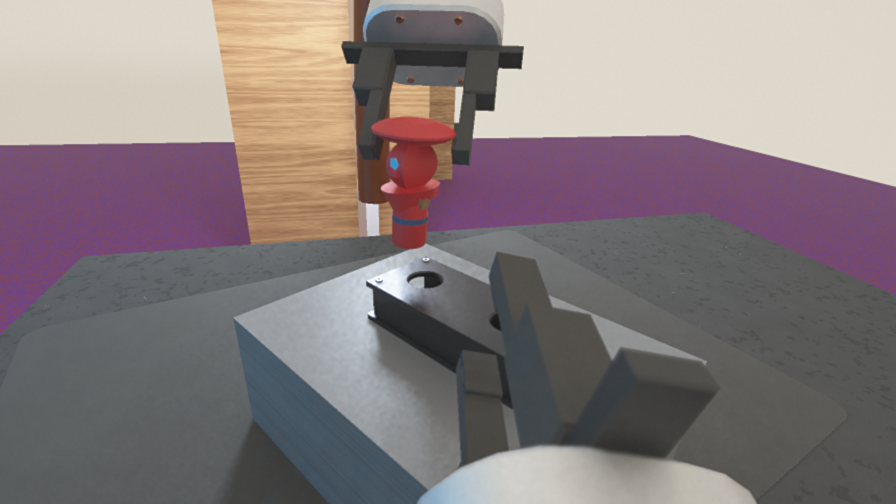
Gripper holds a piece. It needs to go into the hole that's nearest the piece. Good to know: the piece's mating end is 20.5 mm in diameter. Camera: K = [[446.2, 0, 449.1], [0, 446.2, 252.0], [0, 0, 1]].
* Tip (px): [408, 242]
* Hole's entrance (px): [425, 279]
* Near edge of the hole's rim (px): [425, 287]
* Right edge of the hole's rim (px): [442, 279]
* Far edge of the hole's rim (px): [425, 271]
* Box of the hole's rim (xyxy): [408, 271, 442, 287]
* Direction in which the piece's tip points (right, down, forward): [-0.08, 0.90, 0.42]
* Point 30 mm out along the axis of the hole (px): [426, 233]
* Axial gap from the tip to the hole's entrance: 21.5 mm
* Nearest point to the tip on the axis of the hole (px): [425, 247]
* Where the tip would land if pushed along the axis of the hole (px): [408, 274]

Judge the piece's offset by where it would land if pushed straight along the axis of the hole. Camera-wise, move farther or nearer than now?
Nearer

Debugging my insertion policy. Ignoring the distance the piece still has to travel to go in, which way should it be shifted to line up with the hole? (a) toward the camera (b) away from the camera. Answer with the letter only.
a

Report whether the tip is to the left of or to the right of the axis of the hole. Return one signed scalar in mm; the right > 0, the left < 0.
-10.1

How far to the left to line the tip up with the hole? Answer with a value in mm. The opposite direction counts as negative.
-10.1
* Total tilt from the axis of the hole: 2°
